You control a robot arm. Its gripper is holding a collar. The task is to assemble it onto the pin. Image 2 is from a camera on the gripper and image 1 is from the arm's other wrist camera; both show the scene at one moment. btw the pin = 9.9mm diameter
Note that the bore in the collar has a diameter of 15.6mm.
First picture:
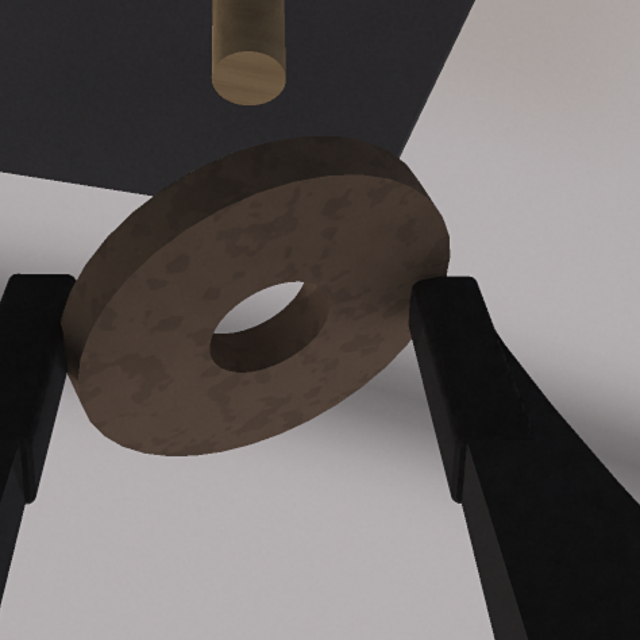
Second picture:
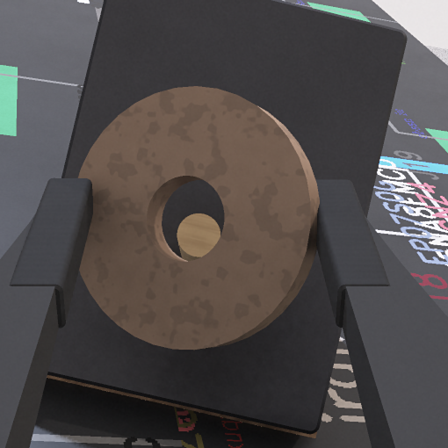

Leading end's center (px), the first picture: (248, 289)
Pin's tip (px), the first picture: (248, 79)
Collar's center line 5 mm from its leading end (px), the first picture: (265, 319)
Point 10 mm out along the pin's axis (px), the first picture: (249, 136)
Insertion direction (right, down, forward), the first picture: [-0.02, -0.88, 0.48]
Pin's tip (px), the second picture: (198, 235)
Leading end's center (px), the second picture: (199, 221)
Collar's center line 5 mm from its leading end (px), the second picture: (188, 219)
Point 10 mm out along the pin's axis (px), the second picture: (198, 229)
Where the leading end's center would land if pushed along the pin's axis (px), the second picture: (199, 241)
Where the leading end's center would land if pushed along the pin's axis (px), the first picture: (247, 70)
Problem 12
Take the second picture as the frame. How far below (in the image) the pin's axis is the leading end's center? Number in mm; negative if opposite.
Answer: 1.5
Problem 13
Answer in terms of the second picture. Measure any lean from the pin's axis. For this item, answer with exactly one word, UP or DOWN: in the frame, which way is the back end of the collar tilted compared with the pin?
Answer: DOWN
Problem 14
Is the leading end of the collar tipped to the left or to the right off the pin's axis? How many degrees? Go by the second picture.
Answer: 23.5 degrees right
